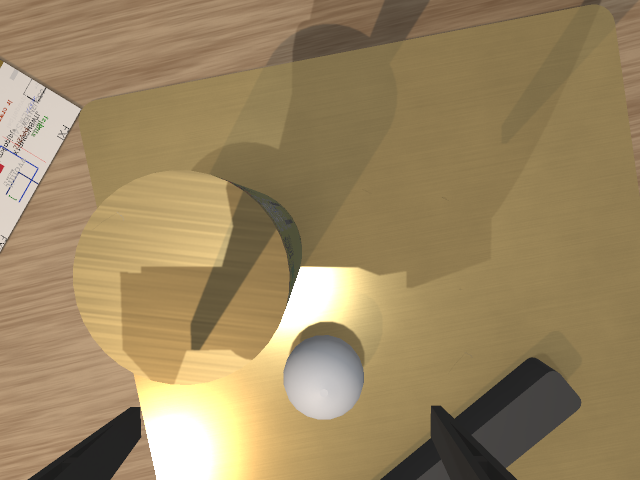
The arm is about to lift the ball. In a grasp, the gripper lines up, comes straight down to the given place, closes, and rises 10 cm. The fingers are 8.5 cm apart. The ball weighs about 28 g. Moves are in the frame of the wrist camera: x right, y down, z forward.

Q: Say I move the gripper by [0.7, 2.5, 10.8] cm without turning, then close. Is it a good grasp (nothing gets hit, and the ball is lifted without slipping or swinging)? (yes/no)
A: yes

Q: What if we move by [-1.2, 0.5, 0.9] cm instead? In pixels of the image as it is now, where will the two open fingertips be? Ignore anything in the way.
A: [116, 425] and [385, 423]

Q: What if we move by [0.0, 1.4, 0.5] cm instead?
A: [147, 461] and [426, 459]

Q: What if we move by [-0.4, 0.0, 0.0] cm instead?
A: [128, 422] and [418, 420]
